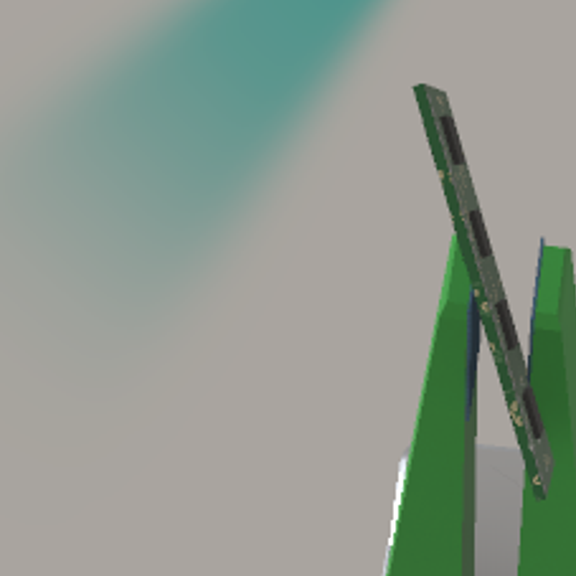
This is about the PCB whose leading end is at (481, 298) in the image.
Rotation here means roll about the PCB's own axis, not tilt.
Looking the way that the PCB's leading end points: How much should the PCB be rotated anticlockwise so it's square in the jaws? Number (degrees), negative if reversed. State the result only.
22
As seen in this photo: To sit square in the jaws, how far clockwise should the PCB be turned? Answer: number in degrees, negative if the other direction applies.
22
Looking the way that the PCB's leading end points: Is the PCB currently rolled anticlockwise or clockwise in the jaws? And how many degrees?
clockwise, 22°
